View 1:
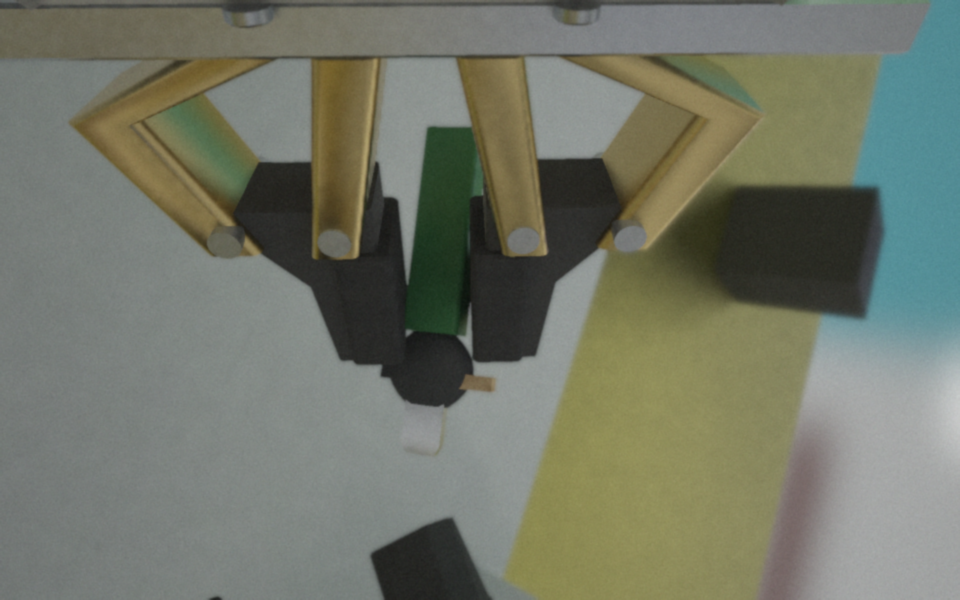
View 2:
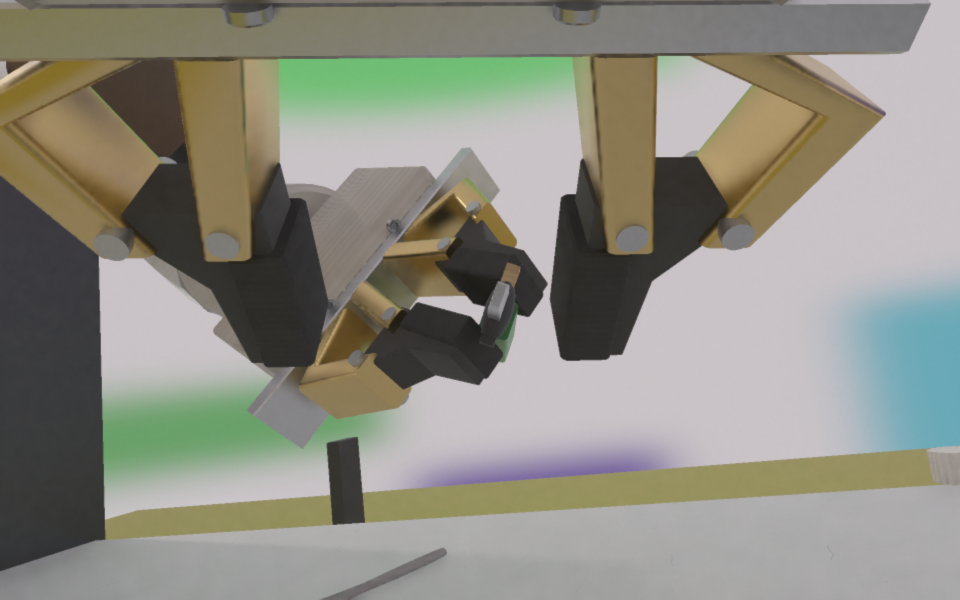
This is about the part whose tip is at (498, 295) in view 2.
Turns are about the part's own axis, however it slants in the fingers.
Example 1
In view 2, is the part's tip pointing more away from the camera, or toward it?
toward

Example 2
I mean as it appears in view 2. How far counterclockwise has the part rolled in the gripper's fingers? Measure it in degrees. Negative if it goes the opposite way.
14

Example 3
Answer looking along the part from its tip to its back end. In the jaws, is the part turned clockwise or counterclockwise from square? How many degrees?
14 degrees counterclockwise
